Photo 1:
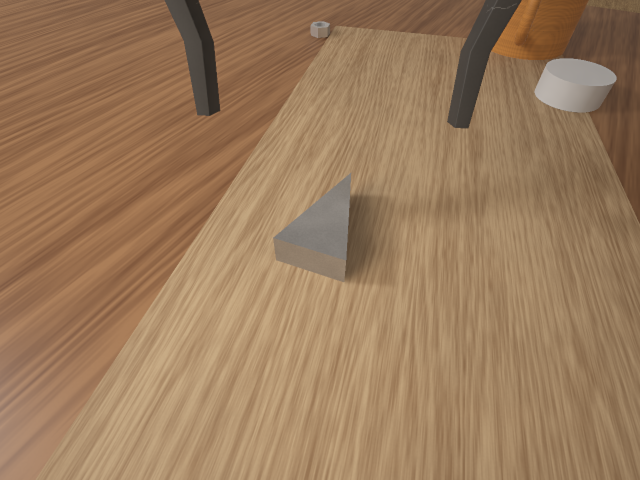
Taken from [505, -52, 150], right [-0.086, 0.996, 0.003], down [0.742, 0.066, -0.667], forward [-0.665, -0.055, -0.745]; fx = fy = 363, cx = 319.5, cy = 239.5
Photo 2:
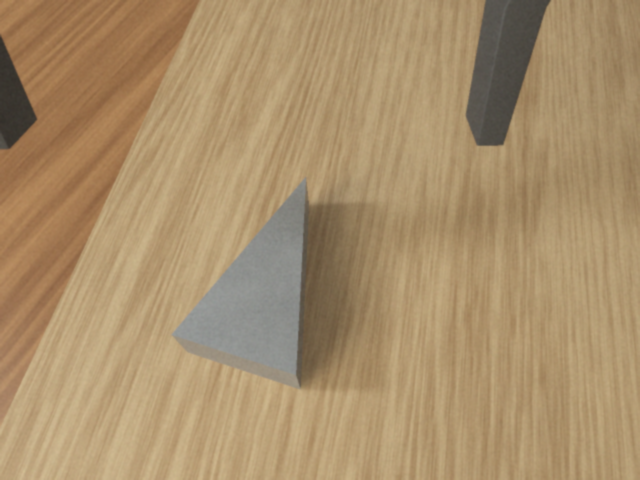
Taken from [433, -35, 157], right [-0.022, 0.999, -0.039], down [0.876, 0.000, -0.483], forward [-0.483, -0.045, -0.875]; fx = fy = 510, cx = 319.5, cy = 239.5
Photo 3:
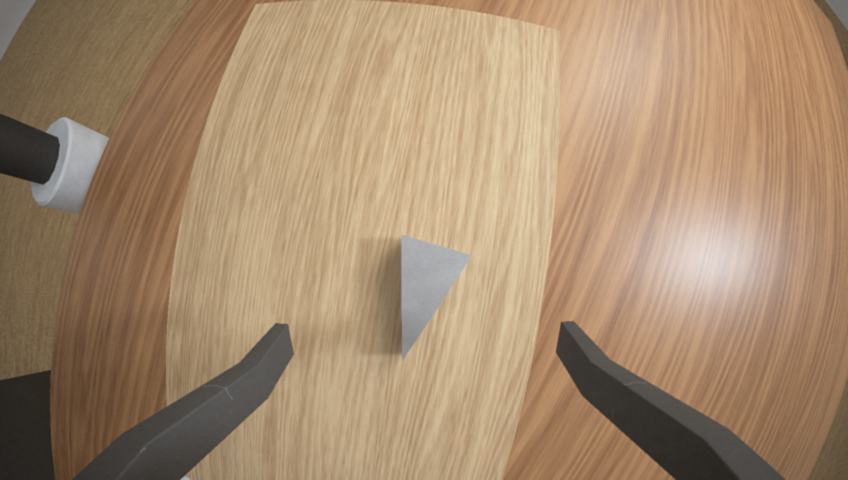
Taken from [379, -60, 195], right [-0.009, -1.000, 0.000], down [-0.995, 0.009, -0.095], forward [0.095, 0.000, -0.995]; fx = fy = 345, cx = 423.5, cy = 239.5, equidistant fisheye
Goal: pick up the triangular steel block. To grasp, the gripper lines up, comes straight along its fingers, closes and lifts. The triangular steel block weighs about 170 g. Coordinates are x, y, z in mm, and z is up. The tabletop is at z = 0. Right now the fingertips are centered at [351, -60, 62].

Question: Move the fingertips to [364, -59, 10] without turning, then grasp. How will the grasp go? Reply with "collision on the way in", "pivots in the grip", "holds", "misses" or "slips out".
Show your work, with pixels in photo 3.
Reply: Open fingertips: [325, 300] and [522, 298]
Their height above the table: 10 mm
Way in: clear.
The fingers overlap it by 11 mm from their tips.
Width at the pads: 24 mm
Once gripped, the pads press on it about 15° from head-on.
Weight: about 170 g
Center of mass: [425, 283]
The pads can hold that.
Answer: holds
